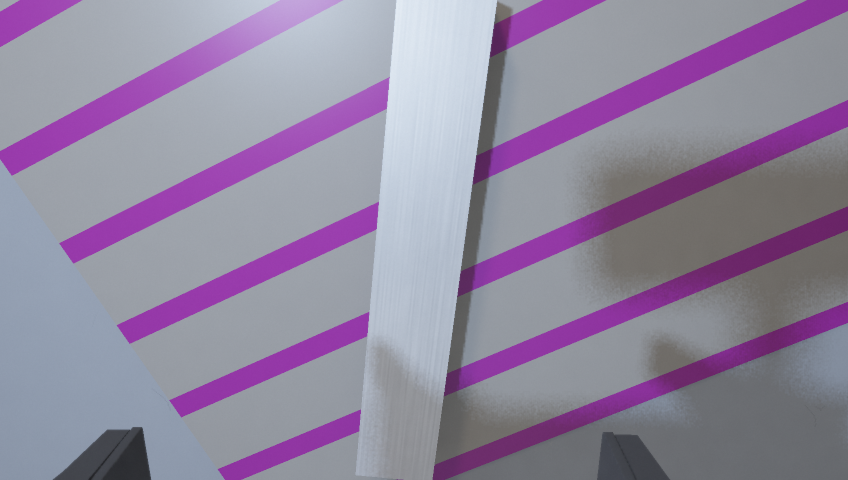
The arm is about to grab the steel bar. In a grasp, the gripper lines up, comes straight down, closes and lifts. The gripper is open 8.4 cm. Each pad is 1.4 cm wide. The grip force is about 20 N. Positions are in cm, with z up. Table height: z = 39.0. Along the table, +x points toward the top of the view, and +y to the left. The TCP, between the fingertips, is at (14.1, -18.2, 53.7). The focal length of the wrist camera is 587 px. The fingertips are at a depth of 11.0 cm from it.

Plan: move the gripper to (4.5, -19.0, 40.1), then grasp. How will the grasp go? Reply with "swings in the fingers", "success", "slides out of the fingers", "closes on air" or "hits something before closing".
swings in the fingers

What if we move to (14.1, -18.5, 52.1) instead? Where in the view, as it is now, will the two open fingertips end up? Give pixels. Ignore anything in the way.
(195, 409) and (589, 413)

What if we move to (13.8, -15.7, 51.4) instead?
(87, 400) and (459, 404)
